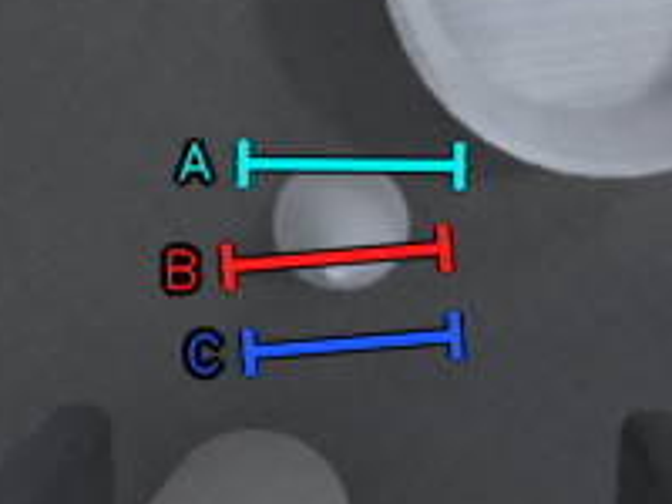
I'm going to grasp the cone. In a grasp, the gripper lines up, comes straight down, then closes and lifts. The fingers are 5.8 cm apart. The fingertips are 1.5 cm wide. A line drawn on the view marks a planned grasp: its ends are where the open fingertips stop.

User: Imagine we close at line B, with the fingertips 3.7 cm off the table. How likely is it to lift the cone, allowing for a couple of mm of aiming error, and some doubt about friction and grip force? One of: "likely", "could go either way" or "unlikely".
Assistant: likely
